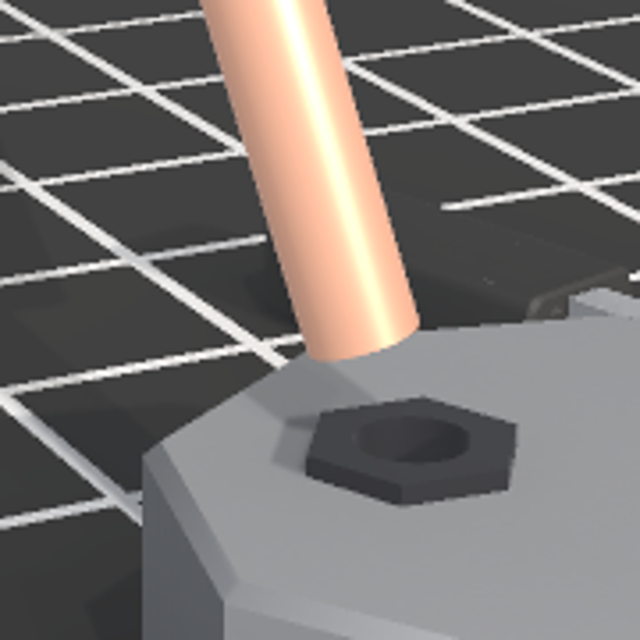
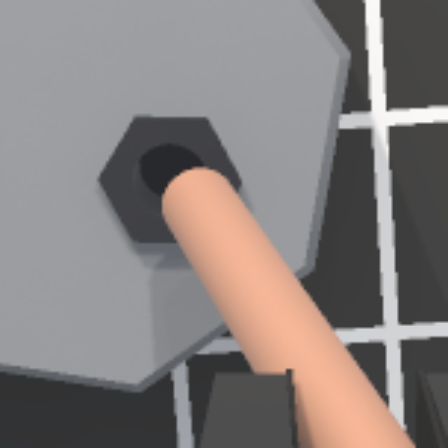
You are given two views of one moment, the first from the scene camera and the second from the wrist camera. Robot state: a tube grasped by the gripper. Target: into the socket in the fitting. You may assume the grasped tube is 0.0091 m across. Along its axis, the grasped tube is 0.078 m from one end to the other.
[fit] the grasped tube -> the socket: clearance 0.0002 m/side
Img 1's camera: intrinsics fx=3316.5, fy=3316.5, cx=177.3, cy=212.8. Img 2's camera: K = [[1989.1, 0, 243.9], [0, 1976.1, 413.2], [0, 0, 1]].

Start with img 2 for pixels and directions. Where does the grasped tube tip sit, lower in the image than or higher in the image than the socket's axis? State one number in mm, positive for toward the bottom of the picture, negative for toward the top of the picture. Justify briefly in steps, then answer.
Tip at [198, 203], socket at [169, 181]
Gap along the axis ≈ 8.5 mm
Pushed straight in, it lands at [199, 193]
Its miss has a component of 12.4 px toward the bottom of the picture
Scale that way ≈ 7.9 px/mm
Offset = 12.4 / 7.9 = 1.6 mm
Answer: 1.6
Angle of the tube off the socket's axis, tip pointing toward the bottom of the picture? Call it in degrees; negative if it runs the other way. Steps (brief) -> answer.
Tip at [198, 203]
50 mm back along its center line: [305, 370]
If it were straight, that would be at [186, 278]
The difference has a component of 97.0 px toward the bottom of the picture
At about 9.92 px/mm, that's 97.0 / 9.92 = 9.8 mm
Its rear end leans asin(9.8 / 50) = 11° that way, so its tip points toward the top of the picture
Answer: -11
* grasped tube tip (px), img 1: [363, 338]
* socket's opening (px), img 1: [413, 439]
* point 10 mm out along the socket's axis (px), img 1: [416, 320]
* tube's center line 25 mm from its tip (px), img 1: [272, 35]
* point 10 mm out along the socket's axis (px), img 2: [166, 192]
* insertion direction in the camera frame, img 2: [0.00, -0.25, 0.97]
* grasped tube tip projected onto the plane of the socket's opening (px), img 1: [361, 439]
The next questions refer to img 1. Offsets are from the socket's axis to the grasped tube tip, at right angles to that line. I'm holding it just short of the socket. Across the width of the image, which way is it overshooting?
To the left.
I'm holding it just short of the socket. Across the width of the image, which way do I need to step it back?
To the right.
